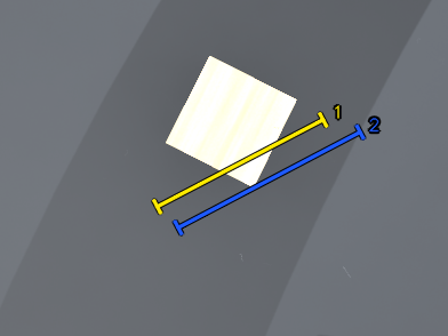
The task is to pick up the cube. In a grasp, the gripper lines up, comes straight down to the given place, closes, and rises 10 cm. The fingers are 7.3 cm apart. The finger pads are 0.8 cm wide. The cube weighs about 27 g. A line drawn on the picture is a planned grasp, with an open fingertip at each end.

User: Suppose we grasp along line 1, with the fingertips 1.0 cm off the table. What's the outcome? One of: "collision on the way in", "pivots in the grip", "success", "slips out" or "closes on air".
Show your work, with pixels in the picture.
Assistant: Open fingertips: [157, 206] and [323, 119]
Way in: clear.
The fingers overlap it by 2.6 cm from their tips.
They meet a corner or a slope.
That's too steep for friction to hold.
Answer: slips out
